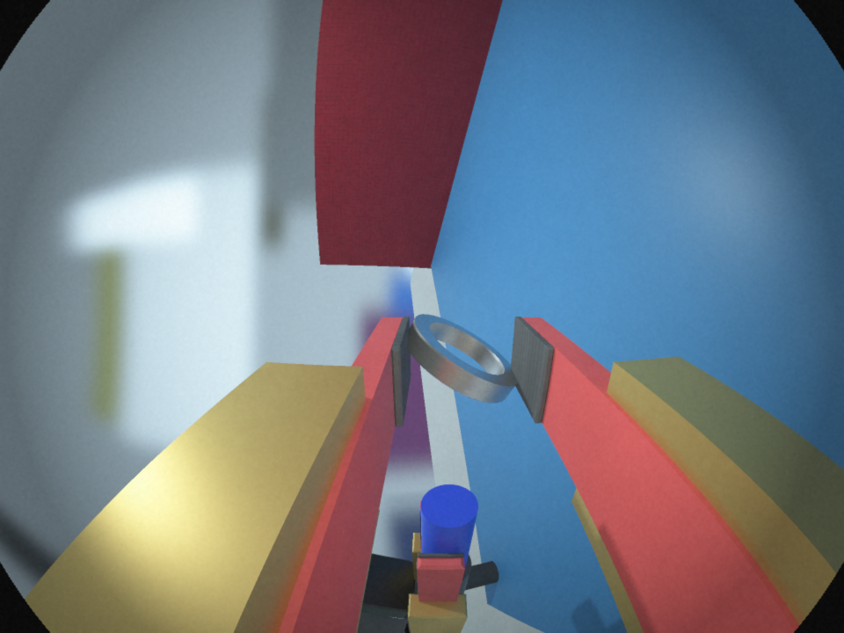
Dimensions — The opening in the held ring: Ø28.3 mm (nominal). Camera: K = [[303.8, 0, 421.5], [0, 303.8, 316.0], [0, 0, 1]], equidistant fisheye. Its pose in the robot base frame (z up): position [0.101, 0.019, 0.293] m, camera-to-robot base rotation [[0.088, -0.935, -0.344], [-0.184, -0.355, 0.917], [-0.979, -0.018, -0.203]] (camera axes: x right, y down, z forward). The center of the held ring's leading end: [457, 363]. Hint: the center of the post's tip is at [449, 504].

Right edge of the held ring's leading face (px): [505, 390]
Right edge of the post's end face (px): [478, 505]
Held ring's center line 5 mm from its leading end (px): [465, 351]
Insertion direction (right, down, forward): [0.01, 0.95, 0.30]
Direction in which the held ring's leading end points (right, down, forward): [-0.48, 0.83, 0.28]
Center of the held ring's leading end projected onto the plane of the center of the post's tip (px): [449, 497]
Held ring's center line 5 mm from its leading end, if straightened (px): [457, 350]
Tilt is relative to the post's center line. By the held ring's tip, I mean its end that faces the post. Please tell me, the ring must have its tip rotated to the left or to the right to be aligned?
To the right.
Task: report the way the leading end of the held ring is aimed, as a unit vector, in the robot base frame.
[-0.92, 0.04, 0.40]
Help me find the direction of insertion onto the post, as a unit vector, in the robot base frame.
[-0.99, -0.06, -0.09]
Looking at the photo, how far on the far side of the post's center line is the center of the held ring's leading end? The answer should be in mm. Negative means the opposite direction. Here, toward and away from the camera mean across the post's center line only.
+4
